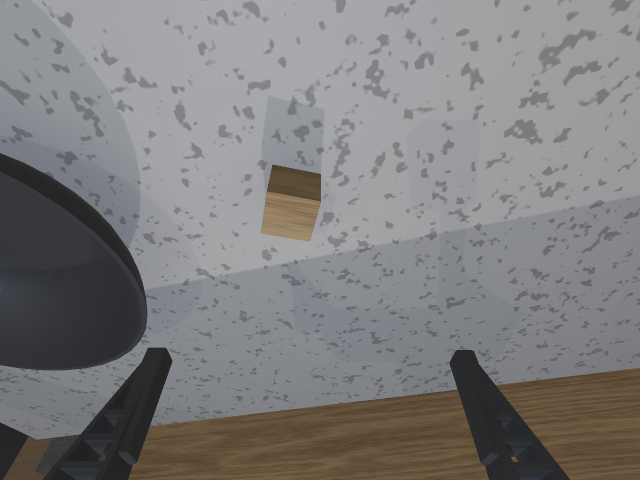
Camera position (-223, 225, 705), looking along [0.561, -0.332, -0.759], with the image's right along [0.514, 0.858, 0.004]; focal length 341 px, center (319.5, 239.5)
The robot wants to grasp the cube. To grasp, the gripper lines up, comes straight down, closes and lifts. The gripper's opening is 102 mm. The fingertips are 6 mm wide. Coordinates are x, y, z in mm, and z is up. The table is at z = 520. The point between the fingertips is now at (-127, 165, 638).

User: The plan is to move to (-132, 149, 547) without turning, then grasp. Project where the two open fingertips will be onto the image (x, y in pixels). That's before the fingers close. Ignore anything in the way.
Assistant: (195, 213) and (374, 216)

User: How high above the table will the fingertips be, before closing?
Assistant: 27 mm

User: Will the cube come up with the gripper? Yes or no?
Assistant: Yes
